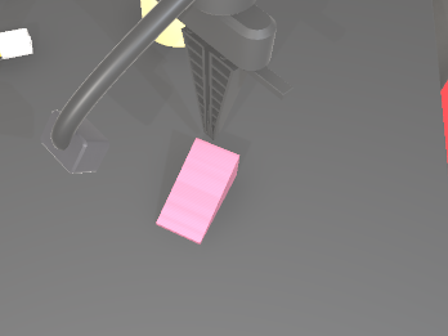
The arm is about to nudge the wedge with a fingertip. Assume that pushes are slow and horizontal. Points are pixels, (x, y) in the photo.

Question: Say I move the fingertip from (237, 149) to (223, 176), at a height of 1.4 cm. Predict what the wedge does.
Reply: It slides, and turns clockwise by about 25° (seen from above).
